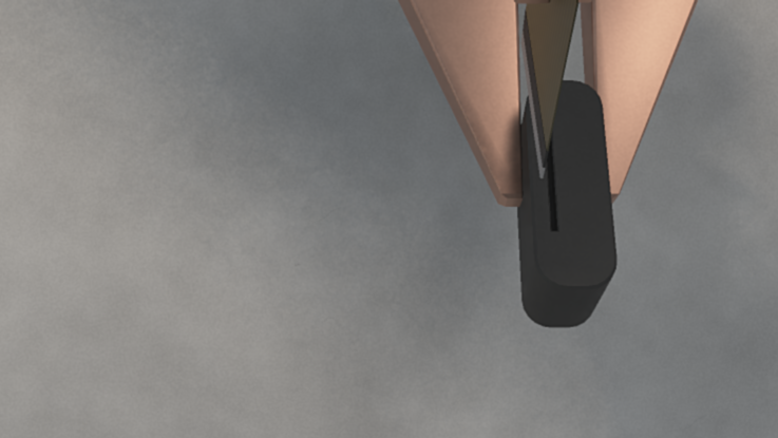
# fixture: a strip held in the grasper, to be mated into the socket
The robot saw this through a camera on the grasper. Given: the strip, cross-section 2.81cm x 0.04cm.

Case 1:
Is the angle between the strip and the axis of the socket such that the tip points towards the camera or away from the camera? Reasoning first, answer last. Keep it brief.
If it were straight, the strip would be seen about 33° from end-on
It's seen about 31° from end-on
Its rear end leans 33 - 31 = 2° towards the camera, so its tip points away from the camera
Answer: Away

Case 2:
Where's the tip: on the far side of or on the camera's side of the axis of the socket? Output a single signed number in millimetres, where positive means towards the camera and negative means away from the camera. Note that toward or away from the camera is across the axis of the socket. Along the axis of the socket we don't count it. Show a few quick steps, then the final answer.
Tip at [531, 108], socket at [550, 168]
Gap along the axis ≈ 26.8 mm
Pushed straight in, it lands at [517, 178]
Its miss has a component of 18.1 px towards the camera
Scale that way ≈ 4.17 px/mm
Offset = 18.1 / 4.17 = 4.3 mm
Answer: +4.3

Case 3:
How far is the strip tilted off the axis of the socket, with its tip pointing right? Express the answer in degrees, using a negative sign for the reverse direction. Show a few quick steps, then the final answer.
Tip at [531, 108]
20 mm back along its center line: [541, 42]
If it were straight, that would be at [546, 39]
The difference has a component of 3.3 px left
At about 6.29 px/mm, that's 3.3 / 6.29 = 0.5 mm
Its rear end leans asin(0.5 / 20) = 1° that way, so its tip points right
Answer: +1

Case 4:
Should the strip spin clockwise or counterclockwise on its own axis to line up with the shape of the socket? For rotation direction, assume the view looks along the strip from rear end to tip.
Clockwise
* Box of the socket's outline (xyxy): [543, 109, 558, 230]
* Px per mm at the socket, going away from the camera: 4.1
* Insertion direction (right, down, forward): [-0.03, 0.36, 0.93]
